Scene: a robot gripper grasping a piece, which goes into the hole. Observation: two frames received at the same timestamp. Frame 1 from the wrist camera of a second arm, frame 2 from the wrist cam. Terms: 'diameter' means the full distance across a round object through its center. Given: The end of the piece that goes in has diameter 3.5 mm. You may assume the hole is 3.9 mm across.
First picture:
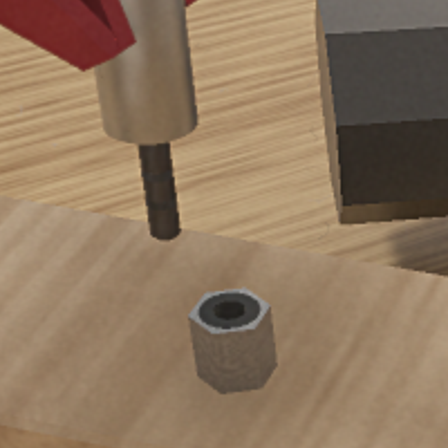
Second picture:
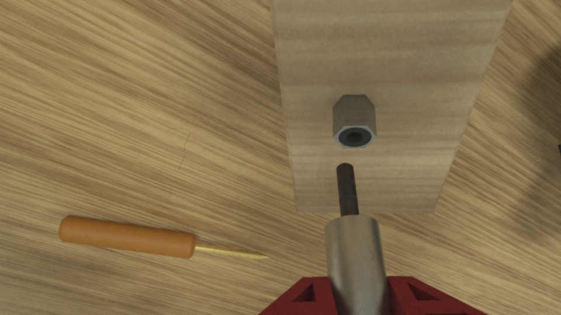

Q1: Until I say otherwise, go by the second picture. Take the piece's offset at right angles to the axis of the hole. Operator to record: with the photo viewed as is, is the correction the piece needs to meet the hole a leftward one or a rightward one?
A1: Rightward
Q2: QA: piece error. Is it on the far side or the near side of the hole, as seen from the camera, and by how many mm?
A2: Near side, 5 mm
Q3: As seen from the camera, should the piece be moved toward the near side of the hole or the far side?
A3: far
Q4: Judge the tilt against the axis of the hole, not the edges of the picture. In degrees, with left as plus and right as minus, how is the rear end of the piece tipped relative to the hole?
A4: -4°
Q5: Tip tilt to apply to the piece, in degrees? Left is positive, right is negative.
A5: -4°
